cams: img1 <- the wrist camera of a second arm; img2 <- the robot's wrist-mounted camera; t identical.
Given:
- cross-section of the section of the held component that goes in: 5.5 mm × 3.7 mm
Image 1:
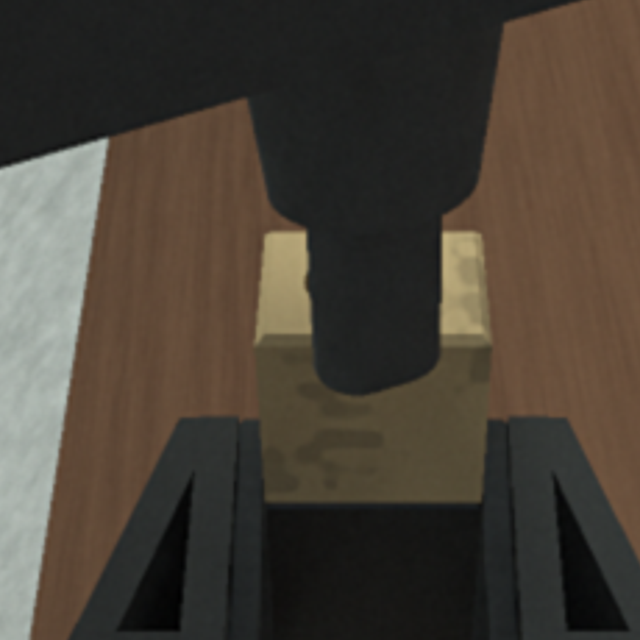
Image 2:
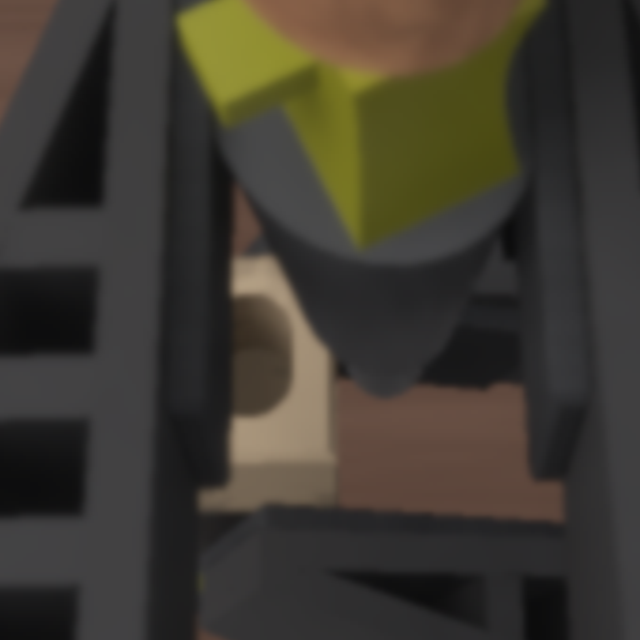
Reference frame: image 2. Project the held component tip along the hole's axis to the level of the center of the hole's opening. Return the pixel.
(376, 348)
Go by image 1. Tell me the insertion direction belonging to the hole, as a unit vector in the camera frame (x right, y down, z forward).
[0.00, 0.75, 0.66]
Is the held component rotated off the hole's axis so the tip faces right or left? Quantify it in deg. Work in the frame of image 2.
right, 1°
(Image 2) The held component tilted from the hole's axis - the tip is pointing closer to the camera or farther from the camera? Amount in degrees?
farther, 1°
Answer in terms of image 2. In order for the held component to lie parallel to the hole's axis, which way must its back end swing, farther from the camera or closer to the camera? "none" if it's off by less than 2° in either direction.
none
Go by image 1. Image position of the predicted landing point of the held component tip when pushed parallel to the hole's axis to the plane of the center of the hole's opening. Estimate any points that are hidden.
(377, 370)
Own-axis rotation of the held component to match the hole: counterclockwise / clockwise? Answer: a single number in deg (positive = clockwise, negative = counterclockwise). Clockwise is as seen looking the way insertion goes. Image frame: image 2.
+26
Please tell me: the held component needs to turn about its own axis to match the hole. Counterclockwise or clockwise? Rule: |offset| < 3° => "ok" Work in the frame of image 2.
clockwise
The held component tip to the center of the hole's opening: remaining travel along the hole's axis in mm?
0.4 mm
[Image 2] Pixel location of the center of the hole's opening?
(248, 354)
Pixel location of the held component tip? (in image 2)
(376, 345)
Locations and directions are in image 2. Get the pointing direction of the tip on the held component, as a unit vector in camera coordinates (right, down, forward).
[0.02, 0.47, 0.88]
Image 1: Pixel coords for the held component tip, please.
(377, 362)
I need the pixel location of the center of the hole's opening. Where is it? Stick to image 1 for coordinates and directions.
(373, 280)
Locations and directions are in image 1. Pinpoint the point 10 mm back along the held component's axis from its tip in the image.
(373, 157)
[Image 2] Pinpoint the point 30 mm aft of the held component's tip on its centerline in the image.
(370, 100)
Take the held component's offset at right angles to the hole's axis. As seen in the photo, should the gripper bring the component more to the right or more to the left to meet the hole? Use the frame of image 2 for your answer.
It should bring it more to the left.
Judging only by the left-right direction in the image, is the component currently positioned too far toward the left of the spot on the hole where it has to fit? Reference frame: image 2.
No
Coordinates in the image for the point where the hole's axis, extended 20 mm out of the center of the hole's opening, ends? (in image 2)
(225, 202)
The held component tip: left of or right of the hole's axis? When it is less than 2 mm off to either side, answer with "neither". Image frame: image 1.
neither
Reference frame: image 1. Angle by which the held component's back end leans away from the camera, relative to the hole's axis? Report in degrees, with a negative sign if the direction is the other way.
+1
